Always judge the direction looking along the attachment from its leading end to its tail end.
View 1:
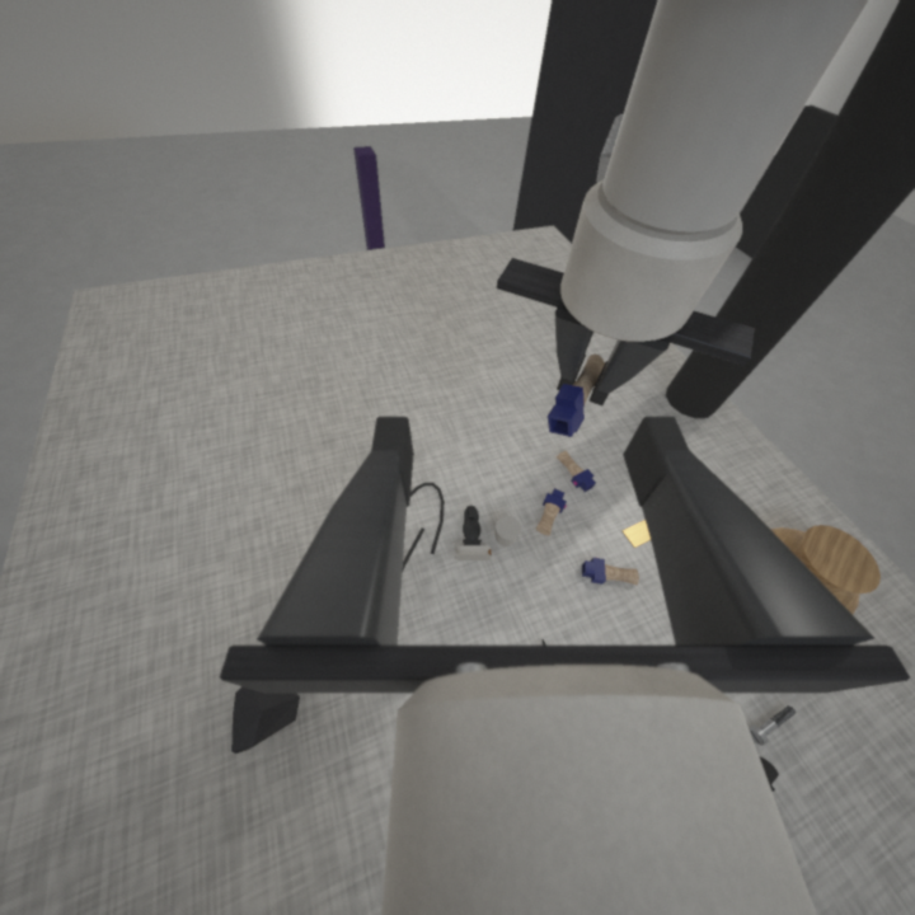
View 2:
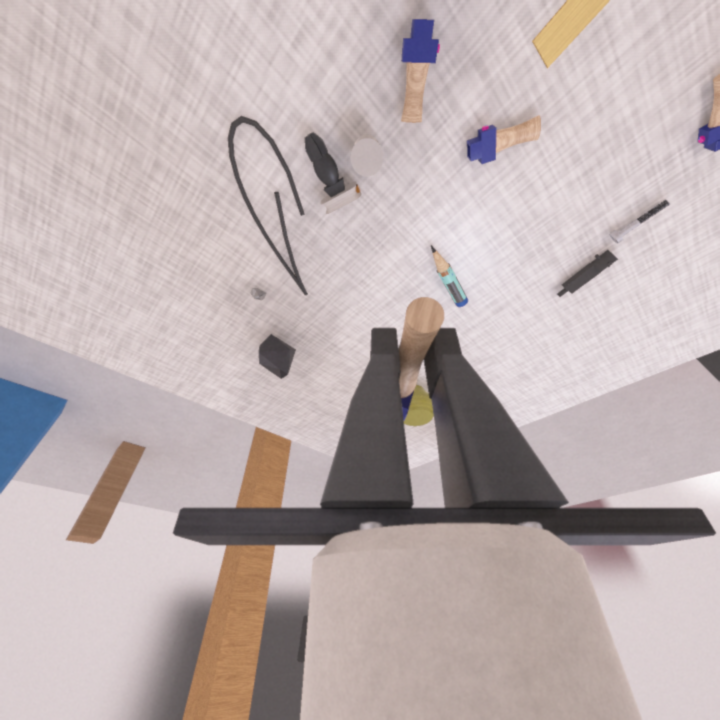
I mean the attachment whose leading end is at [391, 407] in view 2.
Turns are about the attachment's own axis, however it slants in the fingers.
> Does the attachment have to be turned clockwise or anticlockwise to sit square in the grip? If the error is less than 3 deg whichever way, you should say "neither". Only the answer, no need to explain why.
clockwise
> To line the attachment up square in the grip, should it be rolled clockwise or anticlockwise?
clockwise
